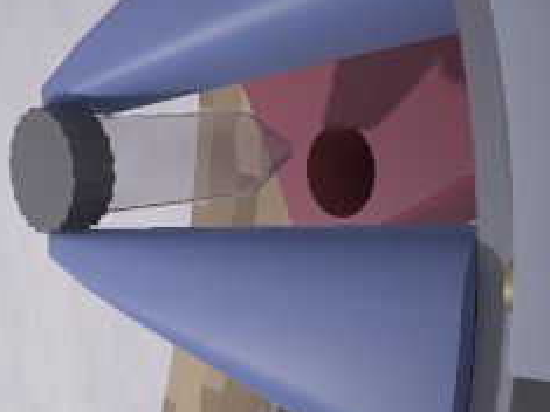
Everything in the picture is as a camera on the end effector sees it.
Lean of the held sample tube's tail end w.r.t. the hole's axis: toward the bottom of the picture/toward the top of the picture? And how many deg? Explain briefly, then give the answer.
Tip at [285, 149]
50 mm back along its center line: [133, 162]
If it were straight, that would be at [128, 152]
The difference has a component of 10.3 px toward the bottom of the picture
At about 4.98 px/mm, that's 10.3 / 4.98 = 2.1 mm
Its tail end leans asin(2.1 / 50) = 2° that way, so its tip points toward the top of the picture
Answer: 2° down

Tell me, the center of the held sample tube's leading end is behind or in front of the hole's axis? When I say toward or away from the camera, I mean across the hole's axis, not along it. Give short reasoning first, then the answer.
Tip at [285, 149], hole at [339, 170]
Gap along the axis ≈ 10.6 mm
Pushed straight in, it lands at [311, 149]
Its miss has a component of 27.1 px away from the viewer
Scale that way ≈ 2.99 px/mm
Offset = 27.1 / 2.99 = 9.1 mm
Answer: behind
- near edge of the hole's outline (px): [375, 170]
